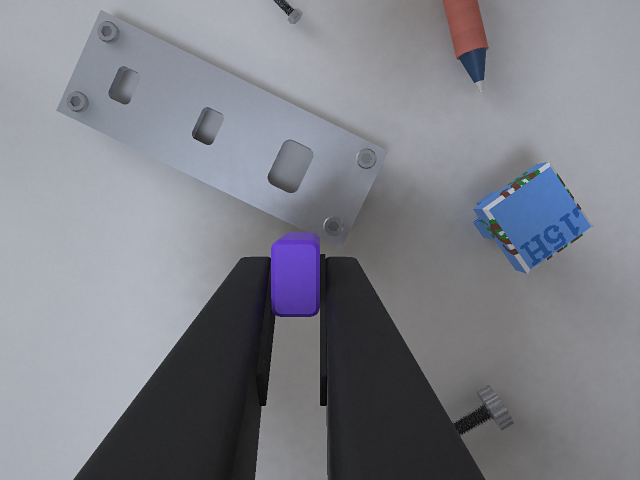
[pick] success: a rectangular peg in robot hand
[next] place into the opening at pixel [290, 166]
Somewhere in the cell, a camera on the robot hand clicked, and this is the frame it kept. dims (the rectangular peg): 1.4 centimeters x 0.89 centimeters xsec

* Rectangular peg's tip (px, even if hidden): [301, 261]
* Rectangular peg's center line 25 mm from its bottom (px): [296, 276]
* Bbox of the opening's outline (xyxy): [264, 136, 316, 196]
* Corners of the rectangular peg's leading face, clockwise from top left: [285, 235], [316, 235], [316, 288], [285, 288]
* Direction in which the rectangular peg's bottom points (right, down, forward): [0.00, -0.07, 1.00]
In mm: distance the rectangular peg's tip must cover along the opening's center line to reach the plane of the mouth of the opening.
Unclear when looking along the axis: about 31 to 48 mm. A look from the side would help.
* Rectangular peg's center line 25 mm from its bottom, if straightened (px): [296, 276]
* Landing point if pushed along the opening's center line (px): [306, 247]
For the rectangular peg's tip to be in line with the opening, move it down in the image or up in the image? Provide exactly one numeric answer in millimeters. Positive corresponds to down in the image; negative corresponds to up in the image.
-26.3
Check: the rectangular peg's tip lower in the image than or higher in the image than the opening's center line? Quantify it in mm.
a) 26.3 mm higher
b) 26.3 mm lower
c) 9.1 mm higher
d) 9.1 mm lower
b
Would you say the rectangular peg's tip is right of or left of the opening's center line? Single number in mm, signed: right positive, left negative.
5.1
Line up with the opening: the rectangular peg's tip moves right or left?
Left
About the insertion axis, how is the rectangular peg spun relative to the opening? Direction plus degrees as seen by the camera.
CCW 26°
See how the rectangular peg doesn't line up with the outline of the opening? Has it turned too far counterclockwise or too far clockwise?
counterclockwise
